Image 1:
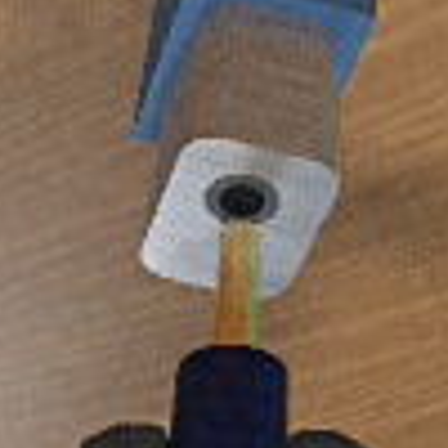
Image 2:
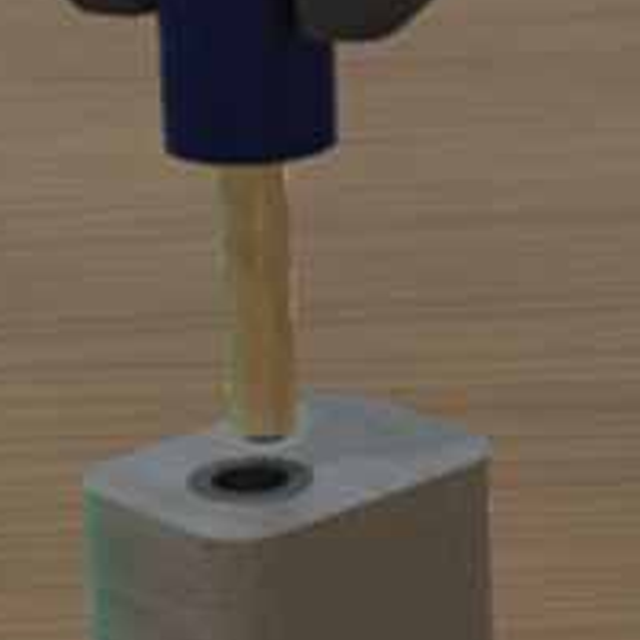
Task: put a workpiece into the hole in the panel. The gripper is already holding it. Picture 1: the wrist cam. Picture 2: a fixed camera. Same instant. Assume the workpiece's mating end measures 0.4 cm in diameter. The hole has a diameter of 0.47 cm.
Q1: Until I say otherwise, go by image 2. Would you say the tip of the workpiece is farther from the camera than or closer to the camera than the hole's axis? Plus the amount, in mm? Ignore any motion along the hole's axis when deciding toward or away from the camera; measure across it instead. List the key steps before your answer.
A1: Image 2: tip at (265,435), hole at (250,480)
Image 1: tip at (241,229), hole at (241,200)
Let g be the gap along the axis, d the offset away from image 2's camera, and s the offset to the right in image 2
s ≈ 1.0 mm
In image 2 it looks 2.6 mm out along the axis: 0.93 g + 0.36 d = 2.6
In image 1 it looks 0.2 mm across the axis (right is positive): 0.59 d - 0.81 s = 0.2
Solving: g = 2.1 mm, d = 1.7 mm
Answer: farther, 1.7 mm
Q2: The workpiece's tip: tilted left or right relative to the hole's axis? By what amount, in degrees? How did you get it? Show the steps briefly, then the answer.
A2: Tip at (265,435)
20 mm back along its center line: (249,108)
If it were straight, that would be at (252,111)
The difference has a component of 2.8 px left
At about 17.29 px/mm, that's 2.8 / 17.29 = 0.2 mm
Its rear end leans asin(0.2 / 20) = 1° that way, so its tip points right
Answer: right, 1°
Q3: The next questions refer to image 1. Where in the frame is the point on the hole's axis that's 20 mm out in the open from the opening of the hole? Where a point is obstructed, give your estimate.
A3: (227,360)
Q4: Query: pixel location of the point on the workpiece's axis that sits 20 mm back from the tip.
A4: (231,394)
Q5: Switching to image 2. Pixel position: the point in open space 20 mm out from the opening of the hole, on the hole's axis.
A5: (236,155)
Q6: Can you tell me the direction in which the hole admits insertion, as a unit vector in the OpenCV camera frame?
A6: [0.04, 0.96, 0.28]
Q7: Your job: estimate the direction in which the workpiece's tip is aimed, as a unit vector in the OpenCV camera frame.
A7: [0.05, 0.96, 0.26]
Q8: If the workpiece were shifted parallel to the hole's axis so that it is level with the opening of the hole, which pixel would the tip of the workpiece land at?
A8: (267,469)
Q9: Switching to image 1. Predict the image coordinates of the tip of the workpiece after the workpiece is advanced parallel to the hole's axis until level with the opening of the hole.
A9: (242,214)
